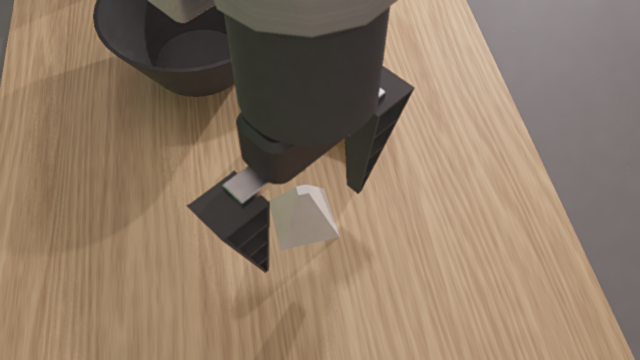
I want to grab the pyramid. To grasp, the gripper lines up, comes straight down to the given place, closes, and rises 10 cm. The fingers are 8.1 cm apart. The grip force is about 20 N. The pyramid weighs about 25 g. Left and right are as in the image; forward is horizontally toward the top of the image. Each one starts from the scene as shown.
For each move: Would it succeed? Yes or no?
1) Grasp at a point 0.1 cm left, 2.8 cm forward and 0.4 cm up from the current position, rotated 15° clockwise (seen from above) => No
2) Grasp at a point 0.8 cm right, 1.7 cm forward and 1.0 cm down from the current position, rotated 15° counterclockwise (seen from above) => No
